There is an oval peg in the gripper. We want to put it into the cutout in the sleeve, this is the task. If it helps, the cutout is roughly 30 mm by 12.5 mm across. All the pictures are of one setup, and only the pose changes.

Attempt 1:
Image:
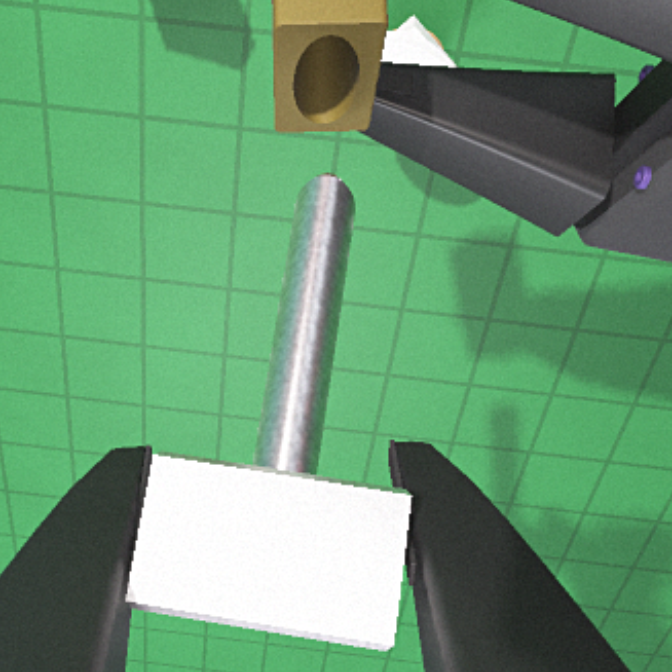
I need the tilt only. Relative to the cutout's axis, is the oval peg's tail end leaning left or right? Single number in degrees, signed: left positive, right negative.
10

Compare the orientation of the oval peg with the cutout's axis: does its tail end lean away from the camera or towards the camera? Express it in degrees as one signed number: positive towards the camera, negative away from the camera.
1

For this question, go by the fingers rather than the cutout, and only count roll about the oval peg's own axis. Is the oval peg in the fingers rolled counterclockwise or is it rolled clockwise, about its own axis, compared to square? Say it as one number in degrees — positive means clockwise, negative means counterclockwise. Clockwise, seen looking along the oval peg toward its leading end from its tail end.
0

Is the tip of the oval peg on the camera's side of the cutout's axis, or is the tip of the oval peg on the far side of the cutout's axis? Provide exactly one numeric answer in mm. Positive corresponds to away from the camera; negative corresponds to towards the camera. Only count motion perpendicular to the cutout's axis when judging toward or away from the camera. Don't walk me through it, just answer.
7

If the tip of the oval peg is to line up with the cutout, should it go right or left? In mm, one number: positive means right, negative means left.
1

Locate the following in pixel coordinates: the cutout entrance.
(326,83)

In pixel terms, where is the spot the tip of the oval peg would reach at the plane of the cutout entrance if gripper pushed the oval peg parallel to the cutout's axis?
(322,103)

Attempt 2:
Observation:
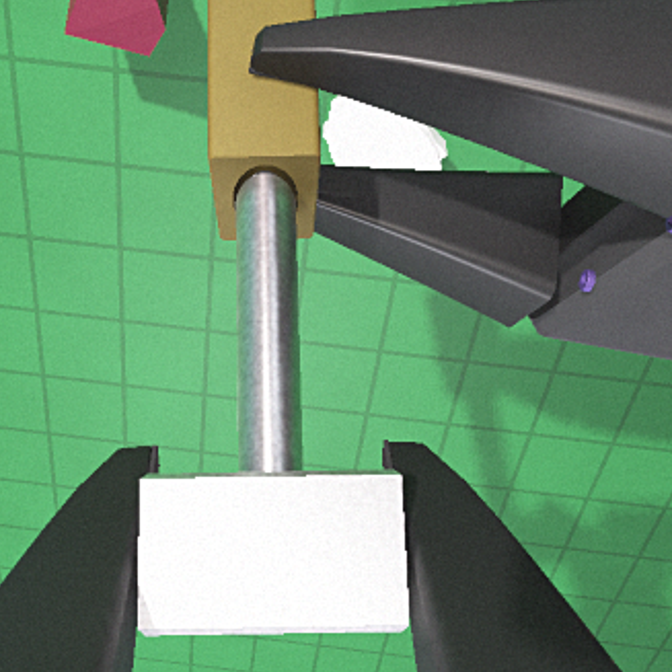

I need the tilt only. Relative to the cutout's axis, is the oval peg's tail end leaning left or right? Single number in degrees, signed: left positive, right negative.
0

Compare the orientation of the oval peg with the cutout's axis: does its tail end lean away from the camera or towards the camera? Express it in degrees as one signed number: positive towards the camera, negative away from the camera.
0

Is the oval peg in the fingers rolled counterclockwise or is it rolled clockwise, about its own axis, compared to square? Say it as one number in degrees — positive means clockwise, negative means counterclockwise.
0

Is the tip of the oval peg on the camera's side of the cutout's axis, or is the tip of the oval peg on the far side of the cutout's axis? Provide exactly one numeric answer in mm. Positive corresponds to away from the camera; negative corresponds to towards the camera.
0

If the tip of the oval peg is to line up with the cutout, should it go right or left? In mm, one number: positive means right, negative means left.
0

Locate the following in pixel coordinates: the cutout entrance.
(265,202)

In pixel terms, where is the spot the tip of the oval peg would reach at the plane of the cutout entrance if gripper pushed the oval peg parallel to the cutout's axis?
(265,202)

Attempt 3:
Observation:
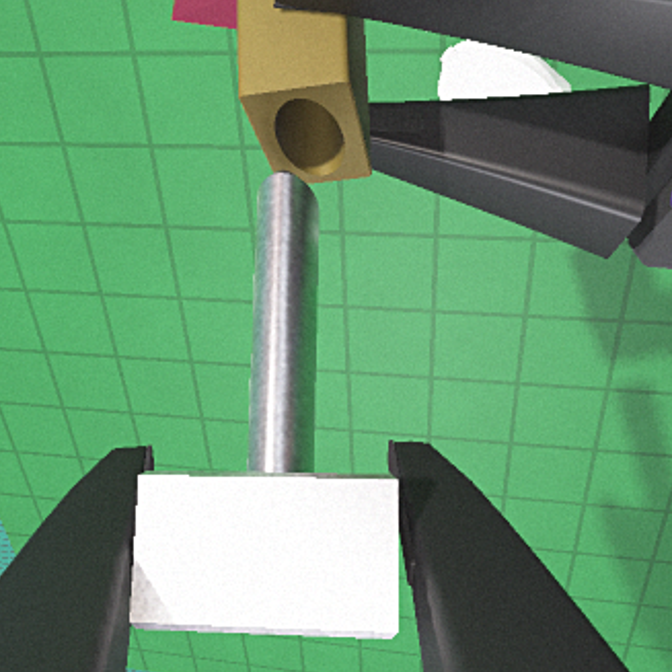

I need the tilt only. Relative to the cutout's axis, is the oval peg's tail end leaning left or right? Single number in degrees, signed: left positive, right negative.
3

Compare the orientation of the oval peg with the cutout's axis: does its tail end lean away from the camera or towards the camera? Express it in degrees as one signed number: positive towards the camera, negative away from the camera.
0

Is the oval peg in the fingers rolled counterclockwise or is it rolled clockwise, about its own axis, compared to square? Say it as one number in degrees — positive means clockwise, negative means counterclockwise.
-6

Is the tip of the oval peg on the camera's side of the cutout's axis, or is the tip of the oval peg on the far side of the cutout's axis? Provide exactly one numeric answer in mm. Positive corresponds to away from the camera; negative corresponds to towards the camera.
4

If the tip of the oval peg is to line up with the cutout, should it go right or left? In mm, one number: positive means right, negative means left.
4

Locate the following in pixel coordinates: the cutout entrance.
(310,139)

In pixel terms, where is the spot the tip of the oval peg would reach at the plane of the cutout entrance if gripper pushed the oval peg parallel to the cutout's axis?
(287,150)

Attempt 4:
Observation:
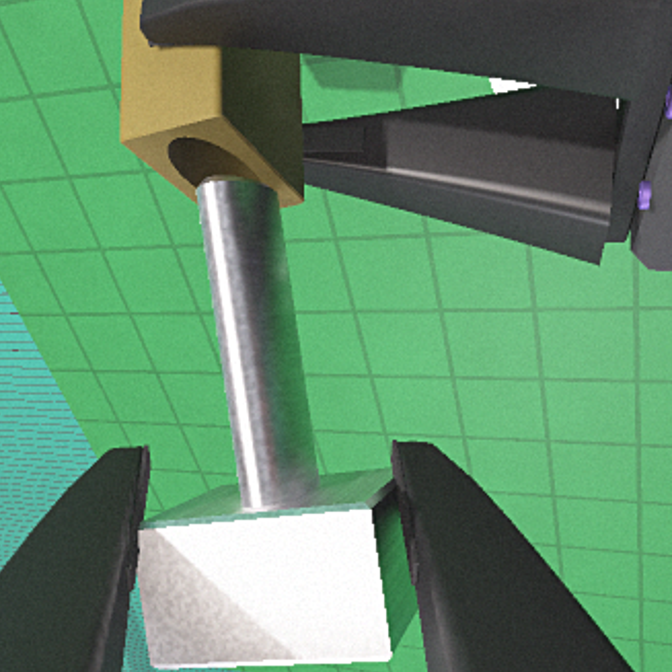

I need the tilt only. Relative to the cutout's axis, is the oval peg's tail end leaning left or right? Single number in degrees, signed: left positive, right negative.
-8

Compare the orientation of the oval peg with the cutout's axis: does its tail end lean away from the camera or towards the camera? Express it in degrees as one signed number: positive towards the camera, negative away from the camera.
-15

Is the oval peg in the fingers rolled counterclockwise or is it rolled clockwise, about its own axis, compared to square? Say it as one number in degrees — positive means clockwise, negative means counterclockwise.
-18

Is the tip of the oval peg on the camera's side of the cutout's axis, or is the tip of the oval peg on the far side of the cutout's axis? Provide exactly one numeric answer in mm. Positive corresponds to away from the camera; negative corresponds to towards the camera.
-3

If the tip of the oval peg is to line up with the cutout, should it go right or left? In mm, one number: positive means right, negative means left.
-3

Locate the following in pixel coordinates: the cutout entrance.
(218,174)

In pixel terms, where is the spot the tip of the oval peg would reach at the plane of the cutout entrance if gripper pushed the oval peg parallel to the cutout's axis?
(237,167)

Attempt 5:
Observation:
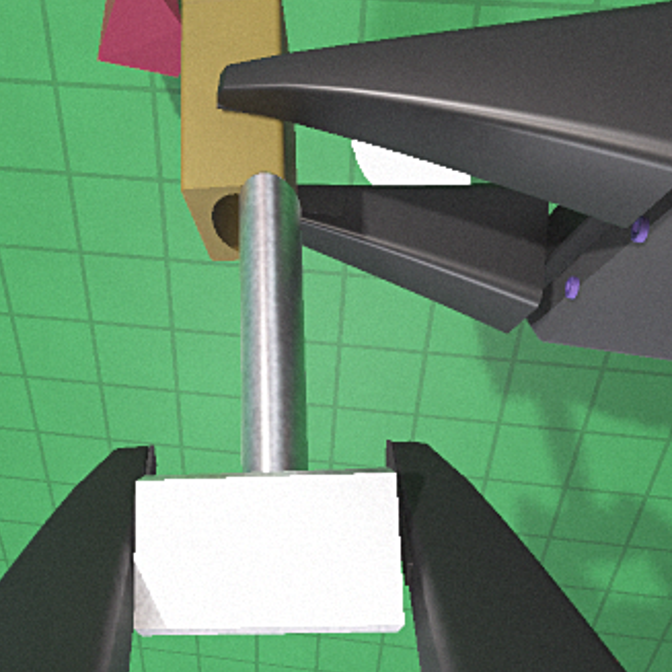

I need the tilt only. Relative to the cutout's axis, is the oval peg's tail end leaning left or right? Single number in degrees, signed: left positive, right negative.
0

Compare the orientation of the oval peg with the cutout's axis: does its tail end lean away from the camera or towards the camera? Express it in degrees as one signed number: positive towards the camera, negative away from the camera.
0

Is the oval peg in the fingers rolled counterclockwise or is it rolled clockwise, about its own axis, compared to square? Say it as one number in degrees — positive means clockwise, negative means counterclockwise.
-5

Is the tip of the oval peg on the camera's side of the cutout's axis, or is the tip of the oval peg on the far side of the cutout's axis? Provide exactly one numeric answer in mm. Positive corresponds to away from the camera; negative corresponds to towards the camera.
-11

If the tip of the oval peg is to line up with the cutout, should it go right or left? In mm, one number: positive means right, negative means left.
-5

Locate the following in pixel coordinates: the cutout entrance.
(244,226)

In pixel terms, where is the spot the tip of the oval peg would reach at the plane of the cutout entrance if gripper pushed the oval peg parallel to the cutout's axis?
(270,201)

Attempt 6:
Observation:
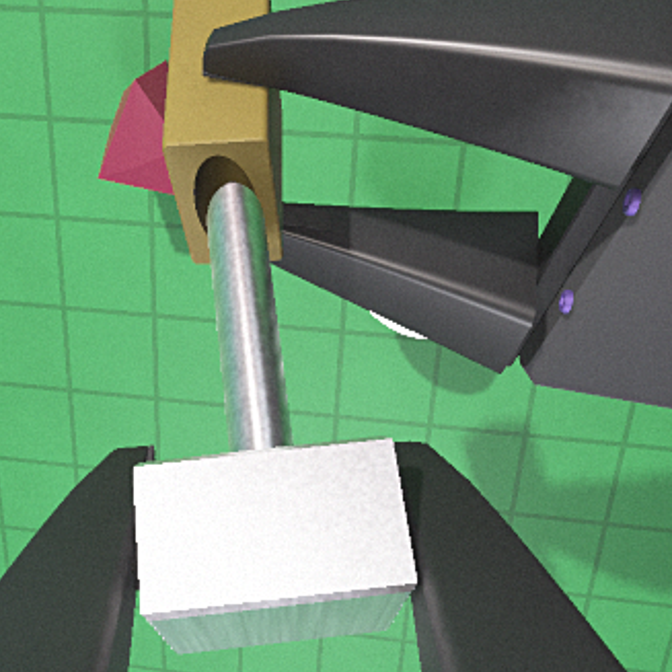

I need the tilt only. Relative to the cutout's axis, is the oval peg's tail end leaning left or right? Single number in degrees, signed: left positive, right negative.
-7

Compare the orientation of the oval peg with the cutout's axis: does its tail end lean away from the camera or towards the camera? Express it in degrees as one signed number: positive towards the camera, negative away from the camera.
-5

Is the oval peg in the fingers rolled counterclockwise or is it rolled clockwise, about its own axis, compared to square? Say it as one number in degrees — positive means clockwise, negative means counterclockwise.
-1

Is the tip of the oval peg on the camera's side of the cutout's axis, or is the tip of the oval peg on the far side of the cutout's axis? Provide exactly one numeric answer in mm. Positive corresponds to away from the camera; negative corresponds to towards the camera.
2

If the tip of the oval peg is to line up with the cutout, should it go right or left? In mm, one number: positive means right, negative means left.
-2

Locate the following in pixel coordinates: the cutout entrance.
(227,207)

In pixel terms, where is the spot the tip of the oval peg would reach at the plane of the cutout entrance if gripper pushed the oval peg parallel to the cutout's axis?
(235,213)

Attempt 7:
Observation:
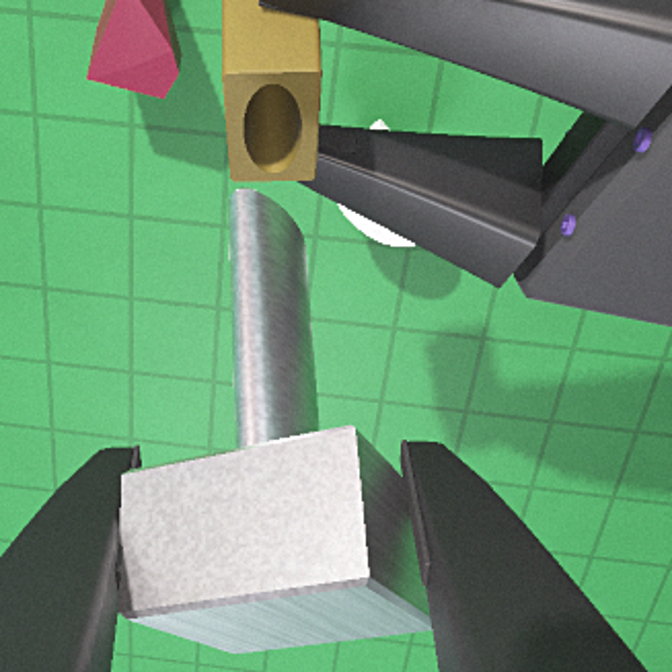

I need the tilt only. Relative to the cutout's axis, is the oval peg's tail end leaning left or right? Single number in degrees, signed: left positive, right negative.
-2

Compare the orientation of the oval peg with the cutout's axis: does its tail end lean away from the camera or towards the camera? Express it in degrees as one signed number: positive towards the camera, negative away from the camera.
3

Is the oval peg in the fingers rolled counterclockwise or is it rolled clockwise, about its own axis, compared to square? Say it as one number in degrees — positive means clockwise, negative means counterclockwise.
-23

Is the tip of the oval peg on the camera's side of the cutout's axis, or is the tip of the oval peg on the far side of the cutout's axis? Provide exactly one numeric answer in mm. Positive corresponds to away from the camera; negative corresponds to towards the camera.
-2

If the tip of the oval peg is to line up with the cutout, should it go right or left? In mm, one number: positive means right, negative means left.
1

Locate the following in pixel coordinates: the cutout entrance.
(272,131)

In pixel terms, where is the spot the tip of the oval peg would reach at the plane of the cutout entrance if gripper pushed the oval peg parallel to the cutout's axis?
(266,126)
